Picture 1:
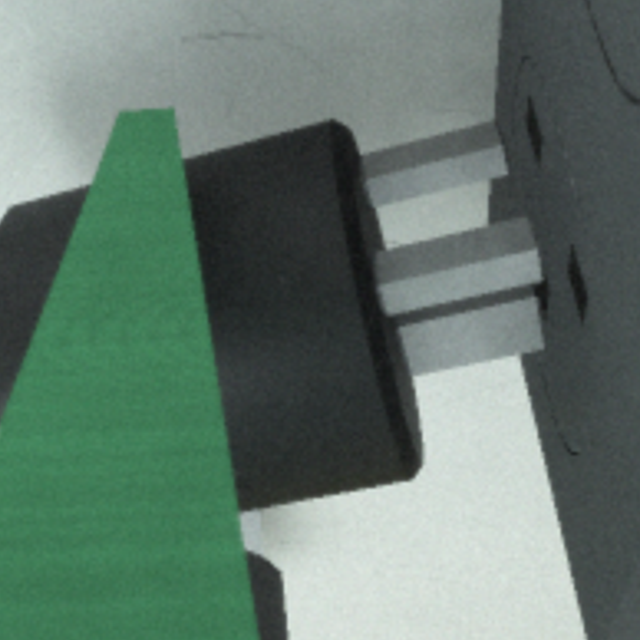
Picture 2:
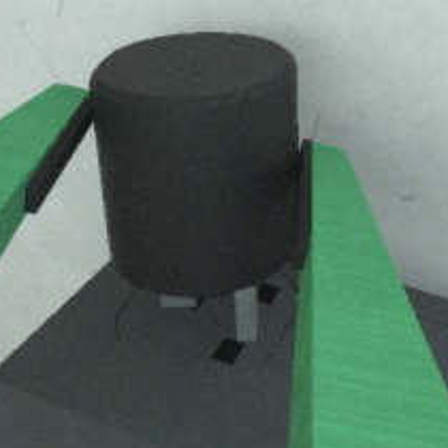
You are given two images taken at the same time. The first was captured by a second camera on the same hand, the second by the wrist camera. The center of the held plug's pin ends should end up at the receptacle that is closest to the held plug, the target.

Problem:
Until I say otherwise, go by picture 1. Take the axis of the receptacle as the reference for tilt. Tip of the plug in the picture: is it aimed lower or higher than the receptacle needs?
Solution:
higher
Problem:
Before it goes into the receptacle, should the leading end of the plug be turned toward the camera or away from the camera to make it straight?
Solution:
away
